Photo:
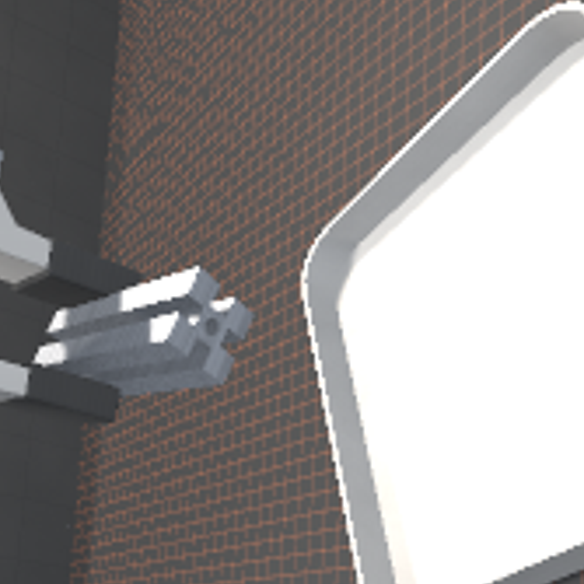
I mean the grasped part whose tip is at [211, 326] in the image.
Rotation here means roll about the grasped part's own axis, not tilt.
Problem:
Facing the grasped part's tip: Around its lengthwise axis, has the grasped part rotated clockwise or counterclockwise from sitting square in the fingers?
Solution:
Clockwise

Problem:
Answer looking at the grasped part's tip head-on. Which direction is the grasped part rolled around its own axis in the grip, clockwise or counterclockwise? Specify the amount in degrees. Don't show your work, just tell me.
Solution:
Clockwise, 17°

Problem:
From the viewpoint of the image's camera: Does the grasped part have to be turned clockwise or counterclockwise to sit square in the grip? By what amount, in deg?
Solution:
Counterclockwise, 17°

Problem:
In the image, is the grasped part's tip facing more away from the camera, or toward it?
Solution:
Toward

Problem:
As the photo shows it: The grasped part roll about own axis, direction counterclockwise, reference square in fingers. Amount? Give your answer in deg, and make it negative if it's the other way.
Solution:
-17
